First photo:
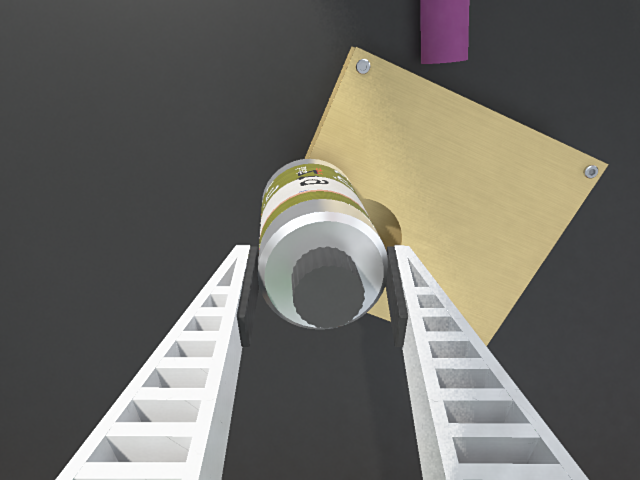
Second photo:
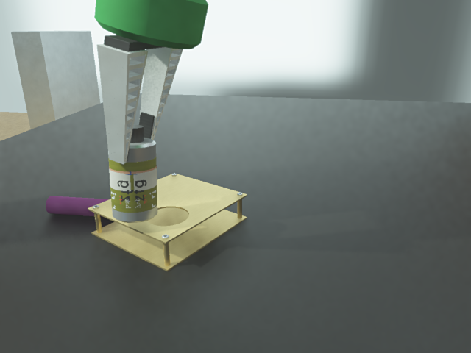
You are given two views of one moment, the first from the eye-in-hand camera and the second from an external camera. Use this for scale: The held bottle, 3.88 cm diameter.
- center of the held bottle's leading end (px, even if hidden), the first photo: [308, 203]
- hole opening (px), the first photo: [357, 240]
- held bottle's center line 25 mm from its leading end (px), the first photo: [313, 225]
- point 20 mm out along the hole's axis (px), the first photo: [361, 258]
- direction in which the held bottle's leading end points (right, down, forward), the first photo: [-0.09, -0.39, 0.91]
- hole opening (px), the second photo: [167, 215]
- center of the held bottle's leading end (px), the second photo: [135, 214]
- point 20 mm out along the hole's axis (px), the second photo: [166, 196]
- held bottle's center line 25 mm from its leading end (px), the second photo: [134, 188]
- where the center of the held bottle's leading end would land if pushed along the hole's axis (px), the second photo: [136, 224]
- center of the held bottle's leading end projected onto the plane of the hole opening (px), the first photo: [309, 196]
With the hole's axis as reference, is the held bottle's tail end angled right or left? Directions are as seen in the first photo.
right
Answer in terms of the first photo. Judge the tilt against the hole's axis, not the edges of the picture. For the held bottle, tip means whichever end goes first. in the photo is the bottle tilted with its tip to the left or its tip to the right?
left
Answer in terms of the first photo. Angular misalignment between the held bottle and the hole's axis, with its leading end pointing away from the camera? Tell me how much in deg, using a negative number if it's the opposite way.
-1
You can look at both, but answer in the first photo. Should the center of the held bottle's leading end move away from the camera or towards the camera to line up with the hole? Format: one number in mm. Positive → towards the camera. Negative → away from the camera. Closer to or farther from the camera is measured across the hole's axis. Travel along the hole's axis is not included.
-22.4
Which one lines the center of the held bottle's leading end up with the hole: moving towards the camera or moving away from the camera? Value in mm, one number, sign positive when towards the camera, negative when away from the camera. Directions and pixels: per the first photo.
-22.4
